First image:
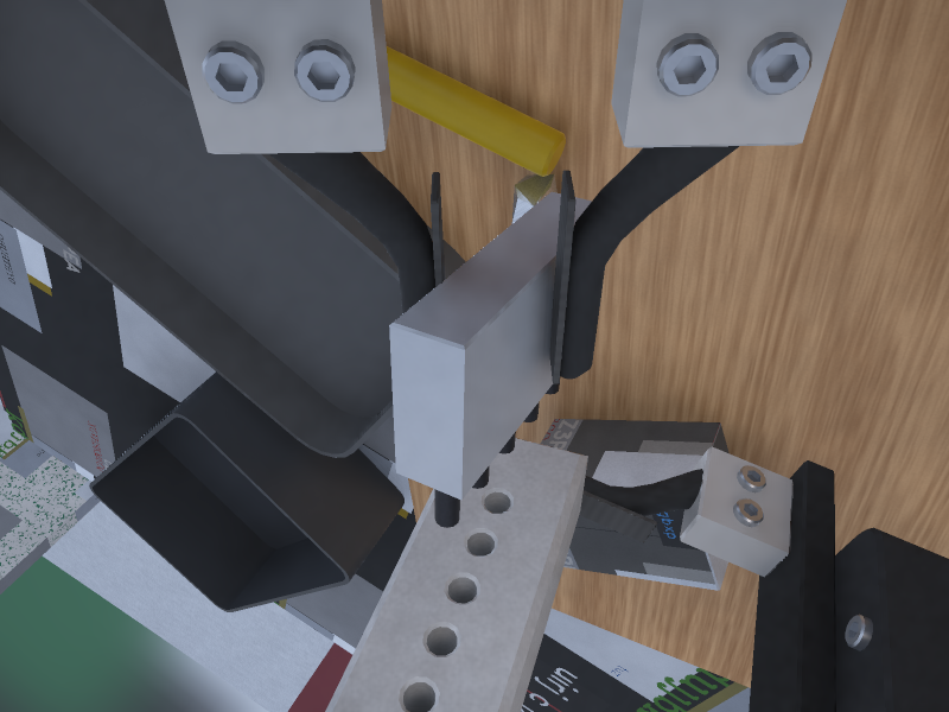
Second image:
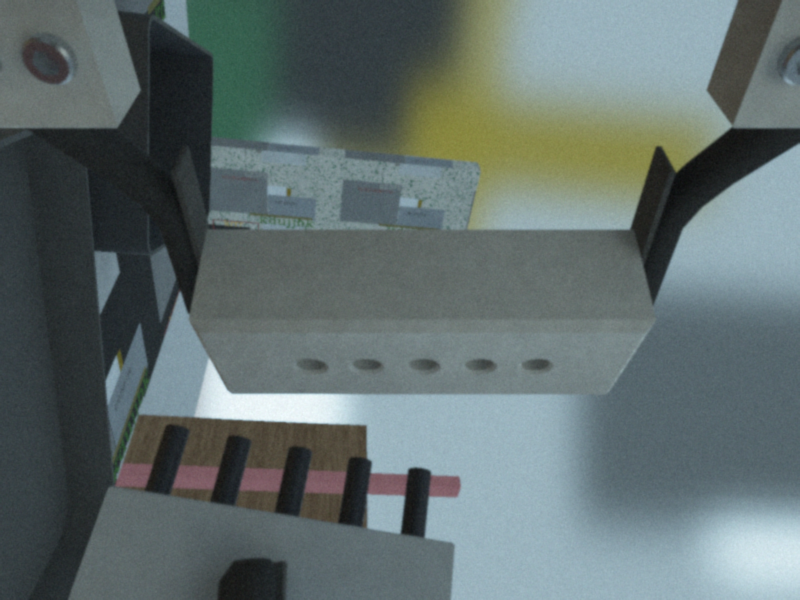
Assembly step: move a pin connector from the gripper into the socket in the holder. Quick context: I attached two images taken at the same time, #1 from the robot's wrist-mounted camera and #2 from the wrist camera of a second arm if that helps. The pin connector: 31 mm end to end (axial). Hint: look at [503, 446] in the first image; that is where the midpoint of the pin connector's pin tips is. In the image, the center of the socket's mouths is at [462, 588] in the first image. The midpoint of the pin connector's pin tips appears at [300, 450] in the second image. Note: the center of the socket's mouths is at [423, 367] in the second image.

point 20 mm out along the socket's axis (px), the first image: [460, 499]
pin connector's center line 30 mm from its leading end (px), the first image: [515, 259]
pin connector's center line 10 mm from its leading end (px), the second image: [283, 528]
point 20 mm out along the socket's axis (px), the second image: [426, 510]
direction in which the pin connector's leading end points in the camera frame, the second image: [0.12, -0.84, 0.52]
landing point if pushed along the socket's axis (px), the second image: [307, 365]
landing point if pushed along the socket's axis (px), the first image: [501, 500]

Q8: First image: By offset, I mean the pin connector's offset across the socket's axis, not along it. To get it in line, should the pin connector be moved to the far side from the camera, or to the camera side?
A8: To the camera side, 15 mm.

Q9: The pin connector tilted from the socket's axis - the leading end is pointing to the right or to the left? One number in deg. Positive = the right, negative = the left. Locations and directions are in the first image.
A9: -1

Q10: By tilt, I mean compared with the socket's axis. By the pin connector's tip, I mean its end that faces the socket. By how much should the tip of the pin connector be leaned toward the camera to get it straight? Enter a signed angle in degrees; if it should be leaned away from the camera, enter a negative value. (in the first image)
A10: -7°

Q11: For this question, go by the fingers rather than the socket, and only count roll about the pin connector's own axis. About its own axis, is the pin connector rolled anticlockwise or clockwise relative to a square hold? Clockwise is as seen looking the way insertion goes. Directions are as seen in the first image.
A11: clockwise

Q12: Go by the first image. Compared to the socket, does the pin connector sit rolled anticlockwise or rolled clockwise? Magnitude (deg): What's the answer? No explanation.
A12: clockwise, 10°

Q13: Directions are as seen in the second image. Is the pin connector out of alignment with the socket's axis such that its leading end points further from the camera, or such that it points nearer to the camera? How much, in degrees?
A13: nearer, 1°

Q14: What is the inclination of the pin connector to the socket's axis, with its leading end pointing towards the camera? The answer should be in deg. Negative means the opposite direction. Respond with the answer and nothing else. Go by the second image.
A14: 1

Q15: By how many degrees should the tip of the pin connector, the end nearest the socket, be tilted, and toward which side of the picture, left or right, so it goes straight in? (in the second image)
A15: 7° to the left

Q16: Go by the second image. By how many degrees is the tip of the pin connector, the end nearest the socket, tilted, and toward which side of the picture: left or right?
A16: 7° to the right
